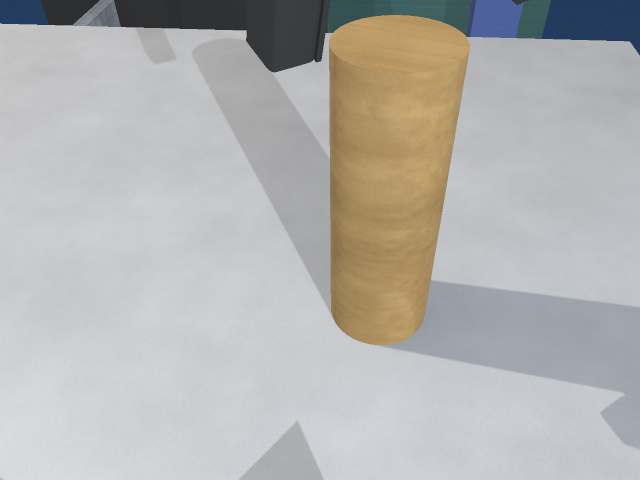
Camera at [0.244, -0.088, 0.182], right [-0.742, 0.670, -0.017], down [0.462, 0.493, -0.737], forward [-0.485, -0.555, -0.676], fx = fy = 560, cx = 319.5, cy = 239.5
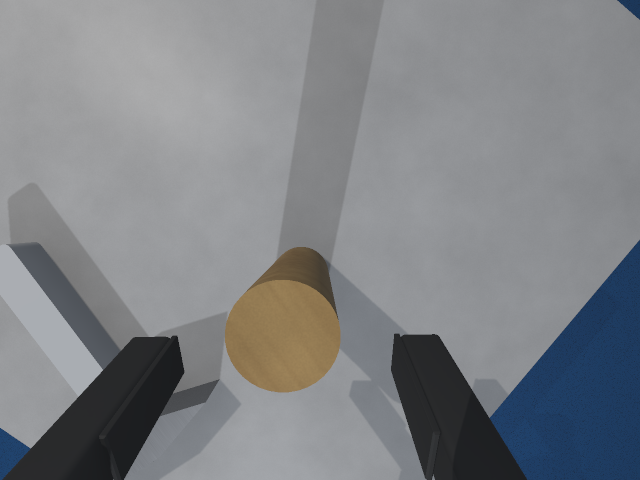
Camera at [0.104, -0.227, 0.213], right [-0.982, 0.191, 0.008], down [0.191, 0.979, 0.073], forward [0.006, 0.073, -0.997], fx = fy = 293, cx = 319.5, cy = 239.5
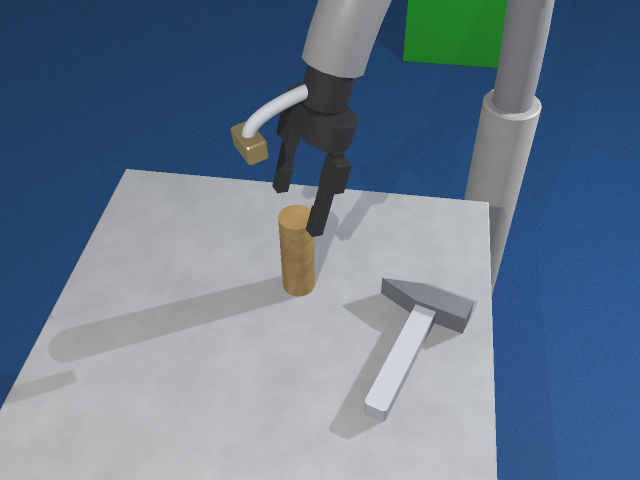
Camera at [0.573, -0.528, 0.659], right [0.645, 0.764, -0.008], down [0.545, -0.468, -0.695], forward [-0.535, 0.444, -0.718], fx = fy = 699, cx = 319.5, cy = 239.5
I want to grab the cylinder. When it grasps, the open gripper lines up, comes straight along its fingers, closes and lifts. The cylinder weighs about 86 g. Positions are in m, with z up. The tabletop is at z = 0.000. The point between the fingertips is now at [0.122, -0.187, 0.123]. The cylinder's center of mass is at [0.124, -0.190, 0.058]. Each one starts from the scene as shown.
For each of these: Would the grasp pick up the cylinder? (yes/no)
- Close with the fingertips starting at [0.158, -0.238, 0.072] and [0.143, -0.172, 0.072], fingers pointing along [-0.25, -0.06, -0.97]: no
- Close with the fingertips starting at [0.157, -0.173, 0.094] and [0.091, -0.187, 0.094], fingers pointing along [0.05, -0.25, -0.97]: yes
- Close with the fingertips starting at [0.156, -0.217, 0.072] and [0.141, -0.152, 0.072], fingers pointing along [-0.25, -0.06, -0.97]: no
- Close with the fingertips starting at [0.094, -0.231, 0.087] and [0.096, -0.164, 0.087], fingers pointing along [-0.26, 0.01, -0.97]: no
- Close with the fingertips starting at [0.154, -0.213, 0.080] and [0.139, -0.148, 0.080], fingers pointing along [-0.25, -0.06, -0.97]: no
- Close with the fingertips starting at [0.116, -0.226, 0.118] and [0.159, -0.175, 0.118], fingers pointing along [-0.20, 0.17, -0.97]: no
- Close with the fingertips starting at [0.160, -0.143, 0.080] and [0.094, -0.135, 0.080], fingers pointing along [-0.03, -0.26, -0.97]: no
